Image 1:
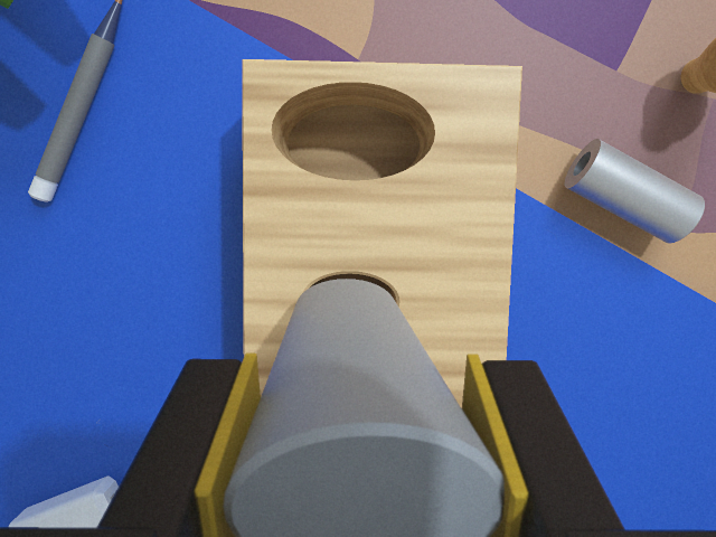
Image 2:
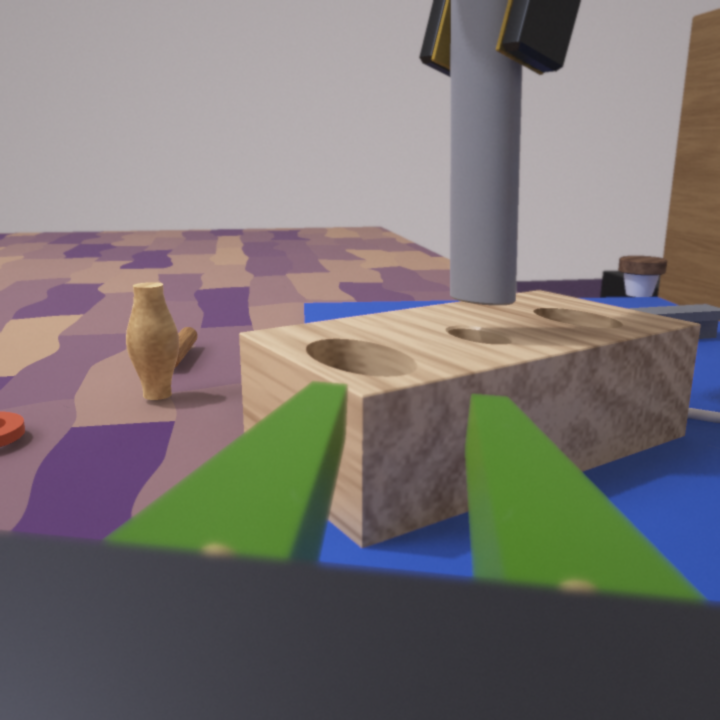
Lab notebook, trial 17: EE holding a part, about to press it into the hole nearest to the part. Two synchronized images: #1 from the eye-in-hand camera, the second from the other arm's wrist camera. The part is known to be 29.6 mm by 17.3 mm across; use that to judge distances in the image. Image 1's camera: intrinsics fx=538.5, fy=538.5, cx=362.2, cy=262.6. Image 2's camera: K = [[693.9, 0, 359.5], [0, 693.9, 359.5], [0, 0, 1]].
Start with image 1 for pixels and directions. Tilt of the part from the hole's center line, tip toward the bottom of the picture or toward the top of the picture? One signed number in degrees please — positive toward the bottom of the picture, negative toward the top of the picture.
0

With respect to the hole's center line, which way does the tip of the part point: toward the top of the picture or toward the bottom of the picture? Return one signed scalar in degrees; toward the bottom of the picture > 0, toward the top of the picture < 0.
0

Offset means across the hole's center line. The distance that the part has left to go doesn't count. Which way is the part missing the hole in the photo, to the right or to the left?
It's missing it to the left.

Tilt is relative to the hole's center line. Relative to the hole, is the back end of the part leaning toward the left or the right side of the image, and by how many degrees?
Toward the right side, 2 degrees

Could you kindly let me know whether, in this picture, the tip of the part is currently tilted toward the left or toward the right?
The tip is tilted toward the left.

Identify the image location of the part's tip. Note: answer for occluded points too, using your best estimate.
(345, 307)

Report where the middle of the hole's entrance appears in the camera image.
(350, 301)

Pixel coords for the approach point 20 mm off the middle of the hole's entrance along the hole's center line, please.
(349, 314)

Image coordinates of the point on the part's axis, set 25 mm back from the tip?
(347, 326)

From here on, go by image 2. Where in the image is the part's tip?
(481, 300)

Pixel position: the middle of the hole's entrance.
(479, 334)

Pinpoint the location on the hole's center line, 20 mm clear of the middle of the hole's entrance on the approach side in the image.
(481, 281)

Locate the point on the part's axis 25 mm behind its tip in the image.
(482, 230)

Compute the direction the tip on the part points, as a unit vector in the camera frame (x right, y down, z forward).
[0.03, 0.97, 0.25]

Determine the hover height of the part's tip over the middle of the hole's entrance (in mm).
13.5 mm

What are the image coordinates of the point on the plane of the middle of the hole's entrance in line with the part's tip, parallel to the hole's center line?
(480, 335)

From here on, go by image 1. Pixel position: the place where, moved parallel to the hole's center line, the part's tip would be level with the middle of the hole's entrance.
(346, 298)

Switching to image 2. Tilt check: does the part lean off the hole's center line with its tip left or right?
right

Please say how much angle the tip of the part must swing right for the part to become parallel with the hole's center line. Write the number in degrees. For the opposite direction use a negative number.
-2
